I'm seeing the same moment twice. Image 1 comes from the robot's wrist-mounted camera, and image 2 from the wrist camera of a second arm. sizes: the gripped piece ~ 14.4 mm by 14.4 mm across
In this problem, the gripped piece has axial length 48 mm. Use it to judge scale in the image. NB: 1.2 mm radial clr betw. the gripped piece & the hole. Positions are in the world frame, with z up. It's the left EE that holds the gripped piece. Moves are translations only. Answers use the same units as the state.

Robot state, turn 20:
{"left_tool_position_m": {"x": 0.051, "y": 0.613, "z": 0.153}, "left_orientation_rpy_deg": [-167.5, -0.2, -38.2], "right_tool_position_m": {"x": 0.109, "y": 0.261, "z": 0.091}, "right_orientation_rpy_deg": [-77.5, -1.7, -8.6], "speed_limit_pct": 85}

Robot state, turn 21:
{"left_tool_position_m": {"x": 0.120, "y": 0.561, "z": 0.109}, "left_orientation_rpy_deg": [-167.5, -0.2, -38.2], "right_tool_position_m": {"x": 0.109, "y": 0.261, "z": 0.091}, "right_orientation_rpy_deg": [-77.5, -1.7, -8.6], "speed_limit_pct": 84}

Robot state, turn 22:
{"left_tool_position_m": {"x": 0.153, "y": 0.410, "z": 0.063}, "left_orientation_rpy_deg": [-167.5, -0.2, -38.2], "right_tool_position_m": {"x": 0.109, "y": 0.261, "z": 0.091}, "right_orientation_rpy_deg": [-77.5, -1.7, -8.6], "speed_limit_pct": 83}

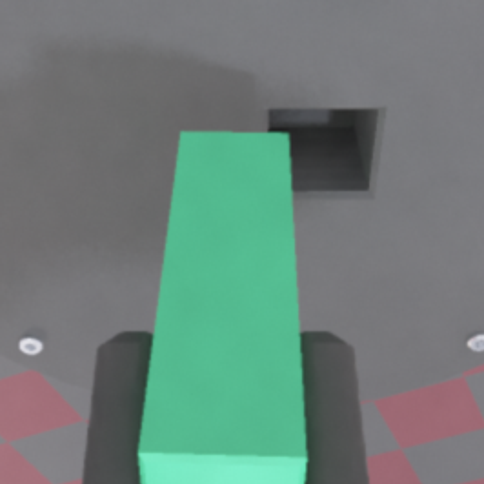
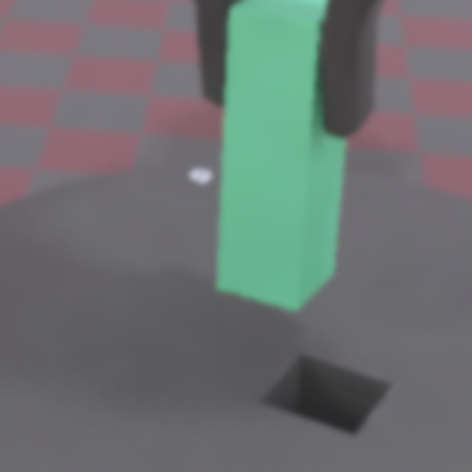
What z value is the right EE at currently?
0.091 m
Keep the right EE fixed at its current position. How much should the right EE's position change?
{"x": 0.000, "y": 0.000, "z": 0.000}
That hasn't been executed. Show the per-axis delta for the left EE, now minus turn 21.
{"x": 0.033, "y": -0.151, "z": -0.046}
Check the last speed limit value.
83%
